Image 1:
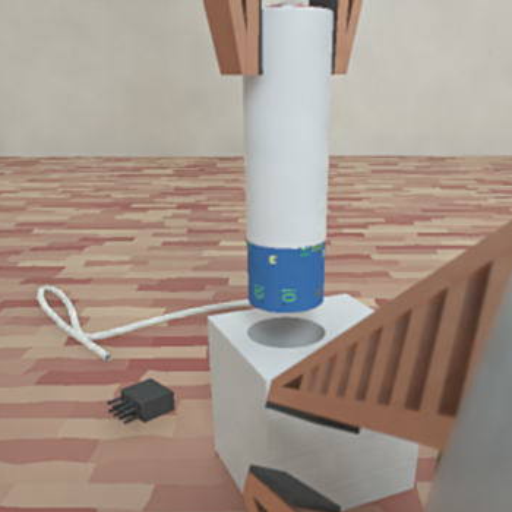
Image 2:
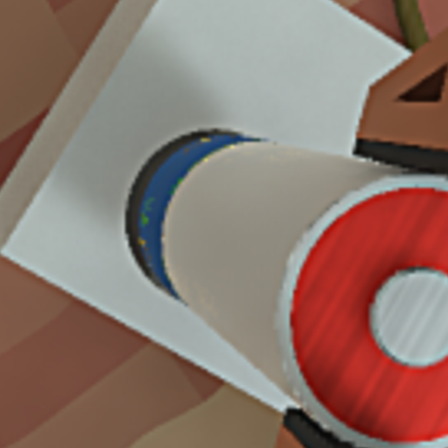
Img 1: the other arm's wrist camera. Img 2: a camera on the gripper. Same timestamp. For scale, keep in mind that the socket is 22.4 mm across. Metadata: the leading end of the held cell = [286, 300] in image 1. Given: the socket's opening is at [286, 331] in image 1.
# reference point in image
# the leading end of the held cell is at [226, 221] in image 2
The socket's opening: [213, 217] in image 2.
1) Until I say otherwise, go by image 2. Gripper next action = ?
It's lined up and straight, so guide it straight in.
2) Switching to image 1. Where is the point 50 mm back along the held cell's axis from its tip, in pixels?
[286, 105]
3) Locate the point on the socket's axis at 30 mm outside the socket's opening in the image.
[286, 226]
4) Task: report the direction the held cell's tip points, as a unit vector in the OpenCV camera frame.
[0.00, 0.90, 0.43]
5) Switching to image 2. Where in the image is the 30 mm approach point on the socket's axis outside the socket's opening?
[268, 244]
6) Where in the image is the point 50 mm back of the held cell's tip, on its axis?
[340, 278]
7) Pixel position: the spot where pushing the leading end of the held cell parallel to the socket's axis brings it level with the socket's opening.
[211, 214]
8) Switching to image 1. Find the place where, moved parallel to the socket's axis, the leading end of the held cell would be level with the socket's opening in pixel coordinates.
[285, 330]
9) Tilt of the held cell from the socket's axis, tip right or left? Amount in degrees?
right, 0.1°
